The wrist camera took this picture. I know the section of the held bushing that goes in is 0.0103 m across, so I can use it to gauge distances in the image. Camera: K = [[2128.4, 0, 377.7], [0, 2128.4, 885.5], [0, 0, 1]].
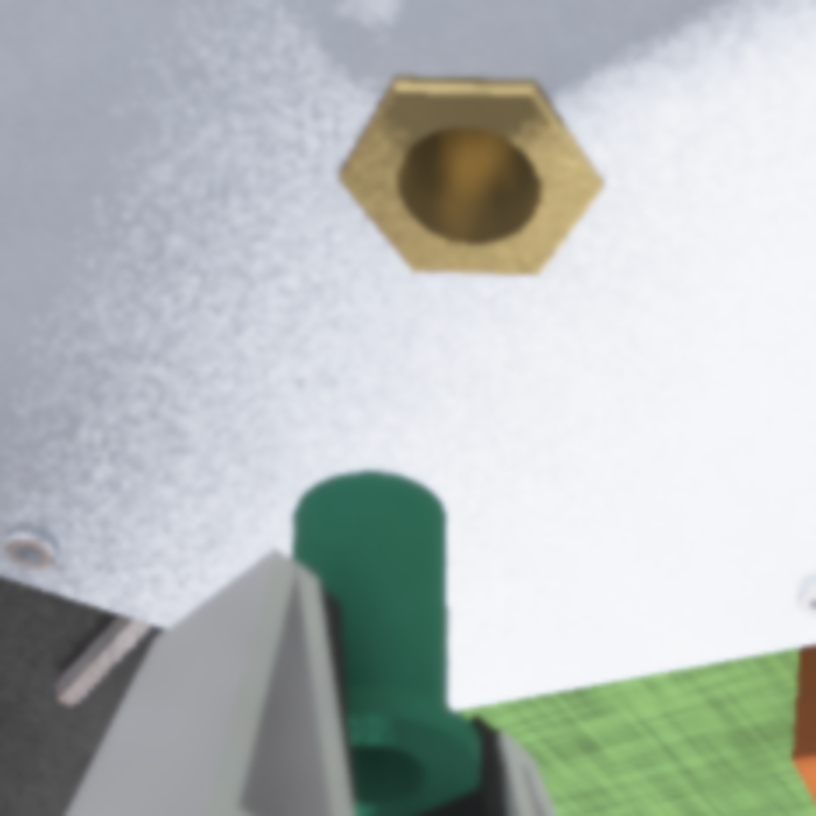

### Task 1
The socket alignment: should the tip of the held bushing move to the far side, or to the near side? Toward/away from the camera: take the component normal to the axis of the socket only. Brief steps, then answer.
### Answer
Leading end at (370, 519), socket at (469, 187)
Gap along the axis ≈ 36.1 mm
Pushed straight in, it lands at (445, 155)
Its miss has a component of 27.0 px to the near side
Scale that way ≈ 10.71 px/mm
Offset = 27.0 / 10.71 = 2.5 mm
=> far side

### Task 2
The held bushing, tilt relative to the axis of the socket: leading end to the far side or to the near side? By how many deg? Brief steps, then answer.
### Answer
If it were straight, the held bushing would be seen about 49° from end-on
It's seen about 52° from end-on
Its back end leans 52 - 49 = 3° to the far side, so its leading end points to the near side
=> 3° to the near side

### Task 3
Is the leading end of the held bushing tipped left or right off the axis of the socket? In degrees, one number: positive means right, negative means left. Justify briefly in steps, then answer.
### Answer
Leading end at (370, 519)
10 mm back along its center line: (369, 645)
If it were straight, that would be at (345, 638)
The difference has a component of 24.2 px right
At about 15.74 px/mm, that's 24.2 / 15.74 = 1.5 mm
Its back end leans asin(1.5 / 10) = 9° that way, so its leading end points left
=> -9

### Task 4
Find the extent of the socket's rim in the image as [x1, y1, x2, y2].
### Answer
[397, 127, 540, 244]

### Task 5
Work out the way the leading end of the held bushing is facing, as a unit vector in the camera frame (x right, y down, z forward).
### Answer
[0.01, -0.88, 0.47]

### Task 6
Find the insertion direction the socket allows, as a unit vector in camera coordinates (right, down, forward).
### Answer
[0.15, -0.84, 0.52]

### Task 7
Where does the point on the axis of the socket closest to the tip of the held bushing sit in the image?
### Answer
(397, 550)
